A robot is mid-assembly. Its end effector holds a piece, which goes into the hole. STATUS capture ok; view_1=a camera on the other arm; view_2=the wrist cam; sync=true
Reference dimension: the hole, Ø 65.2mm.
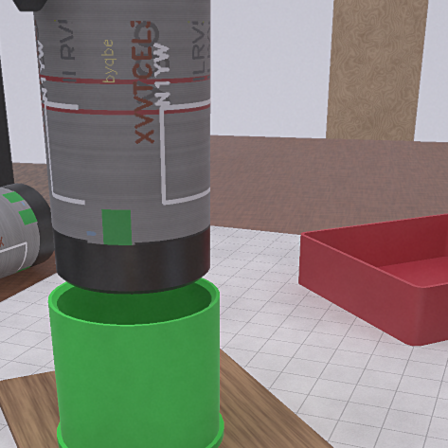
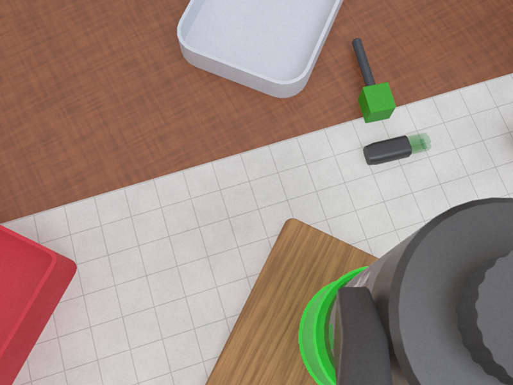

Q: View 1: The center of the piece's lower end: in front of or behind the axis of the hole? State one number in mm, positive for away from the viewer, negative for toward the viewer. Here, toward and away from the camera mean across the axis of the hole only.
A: 0.1
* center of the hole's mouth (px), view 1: [134, 294]
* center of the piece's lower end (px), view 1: [134, 270]
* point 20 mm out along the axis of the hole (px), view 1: [132, 248]
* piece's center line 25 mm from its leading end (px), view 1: [131, 211]
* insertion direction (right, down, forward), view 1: [-0.01, 0.91, 0.42]
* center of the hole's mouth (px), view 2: [383, 335]
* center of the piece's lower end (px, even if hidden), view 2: [388, 335]
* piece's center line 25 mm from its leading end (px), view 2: [402, 333]
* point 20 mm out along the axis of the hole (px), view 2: [393, 334]
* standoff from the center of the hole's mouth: 10.5 mm
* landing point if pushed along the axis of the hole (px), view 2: [383, 335]
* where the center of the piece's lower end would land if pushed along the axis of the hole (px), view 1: [135, 294]

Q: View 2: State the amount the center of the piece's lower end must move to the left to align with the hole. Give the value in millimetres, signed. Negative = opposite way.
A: -0.2
